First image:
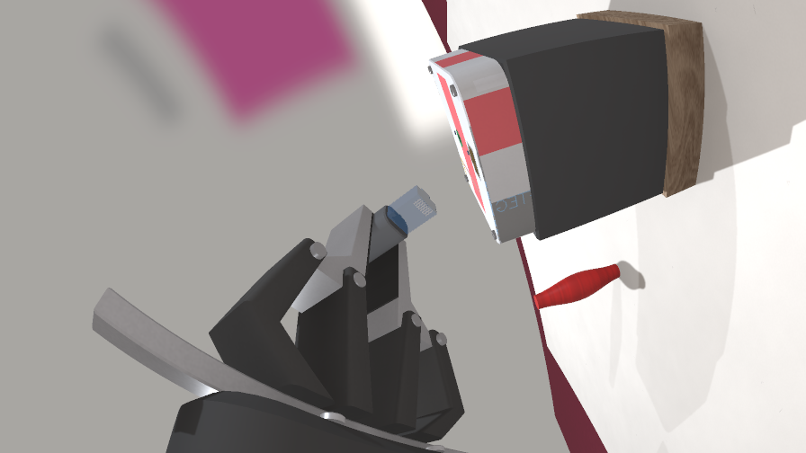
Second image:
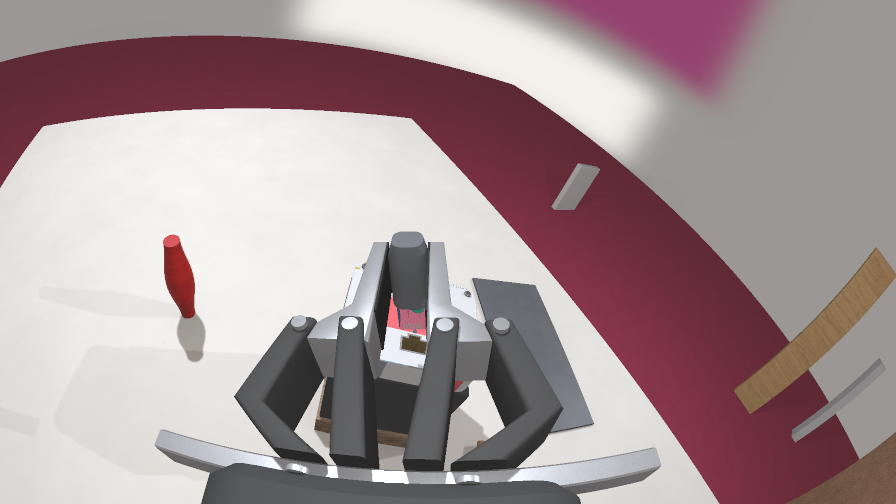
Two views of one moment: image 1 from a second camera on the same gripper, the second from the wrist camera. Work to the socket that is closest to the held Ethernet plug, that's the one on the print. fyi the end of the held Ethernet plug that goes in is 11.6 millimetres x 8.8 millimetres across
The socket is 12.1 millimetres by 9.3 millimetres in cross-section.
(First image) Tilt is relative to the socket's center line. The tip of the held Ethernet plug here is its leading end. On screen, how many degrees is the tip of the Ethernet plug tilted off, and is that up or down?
16°, up
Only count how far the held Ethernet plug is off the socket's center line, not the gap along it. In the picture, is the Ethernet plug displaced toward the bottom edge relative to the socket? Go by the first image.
Yes
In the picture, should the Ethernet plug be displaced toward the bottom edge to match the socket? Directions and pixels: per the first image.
No
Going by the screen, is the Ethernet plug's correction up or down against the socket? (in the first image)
The correction is up on the screen.
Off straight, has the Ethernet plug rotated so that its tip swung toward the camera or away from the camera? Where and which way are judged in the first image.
Toward the camera
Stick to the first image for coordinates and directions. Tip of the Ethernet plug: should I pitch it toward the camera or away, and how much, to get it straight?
Away, 13°
